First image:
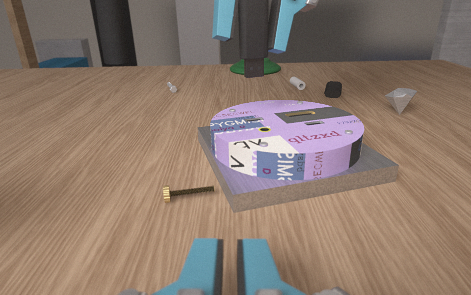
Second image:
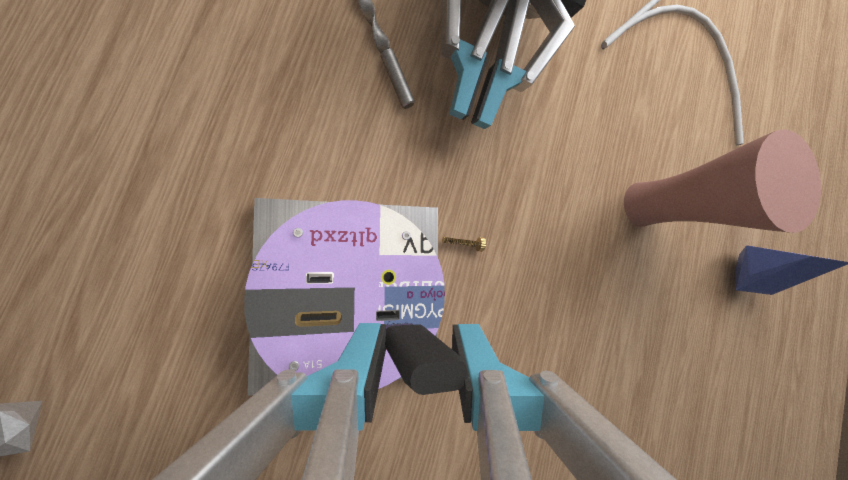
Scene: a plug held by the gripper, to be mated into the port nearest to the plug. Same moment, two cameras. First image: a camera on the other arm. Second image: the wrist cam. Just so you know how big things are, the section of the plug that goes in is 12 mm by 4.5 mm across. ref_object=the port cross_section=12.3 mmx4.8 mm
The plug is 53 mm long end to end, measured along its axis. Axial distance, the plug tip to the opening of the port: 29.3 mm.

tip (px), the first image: (254, 76)
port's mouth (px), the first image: (254, 119)
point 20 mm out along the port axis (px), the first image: (254, 90)
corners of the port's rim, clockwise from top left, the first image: (244, 119), (261, 117), (263, 119), (246, 121)
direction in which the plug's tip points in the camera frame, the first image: [0.03, 0.91, 0.42]
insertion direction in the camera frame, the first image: [0.02, 0.91, 0.41]
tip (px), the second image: (398, 328)
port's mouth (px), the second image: (388, 315)
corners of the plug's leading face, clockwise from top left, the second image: (385, 324), (412, 323), (412, 333), (385, 335)
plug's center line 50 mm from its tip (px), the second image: (435, 372)
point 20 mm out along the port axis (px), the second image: (395, 323)
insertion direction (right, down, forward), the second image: [-0.28, 0.04, 0.96]
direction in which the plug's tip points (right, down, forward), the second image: [-0.29, 0.04, 0.96]
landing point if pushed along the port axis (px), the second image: (388, 315)
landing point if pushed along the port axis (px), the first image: (254, 119)
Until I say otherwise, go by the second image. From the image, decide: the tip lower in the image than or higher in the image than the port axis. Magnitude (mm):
lower, 0.1 mm
